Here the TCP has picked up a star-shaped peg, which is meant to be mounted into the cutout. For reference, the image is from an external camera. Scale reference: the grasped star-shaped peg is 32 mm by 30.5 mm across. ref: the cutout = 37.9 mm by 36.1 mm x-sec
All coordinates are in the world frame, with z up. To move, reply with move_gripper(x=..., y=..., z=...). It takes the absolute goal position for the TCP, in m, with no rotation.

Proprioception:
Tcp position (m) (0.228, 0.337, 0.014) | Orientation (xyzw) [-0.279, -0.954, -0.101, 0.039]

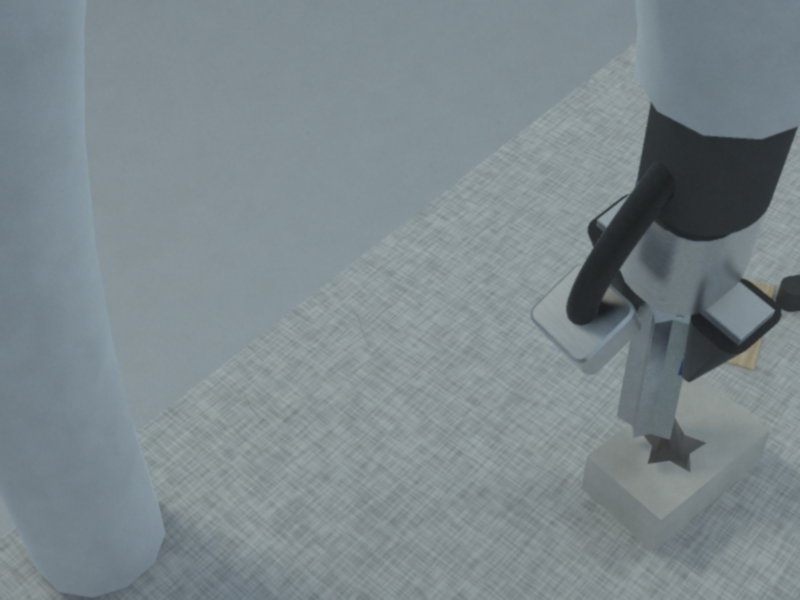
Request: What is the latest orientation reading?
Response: [-0.279, -0.954, -0.101, 0.039]
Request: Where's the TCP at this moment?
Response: (0.228, 0.337, 0.014)
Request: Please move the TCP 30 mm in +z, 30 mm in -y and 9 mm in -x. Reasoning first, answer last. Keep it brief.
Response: Now at (0.228, 0.337, 0.014)
Move by (-0.009, -0.030, 0.030)
x: 0.228 - 0.009 = 0.219
y: 0.337 - 0.030 = 0.307
z: 0.014 + 0.030 = 0.044
So: move_gripper(x=0.219, y=0.307, z=0.044)
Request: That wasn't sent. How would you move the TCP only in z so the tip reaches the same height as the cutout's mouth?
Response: move_gripper(x=0.228, y=0.337, z=-0.004)
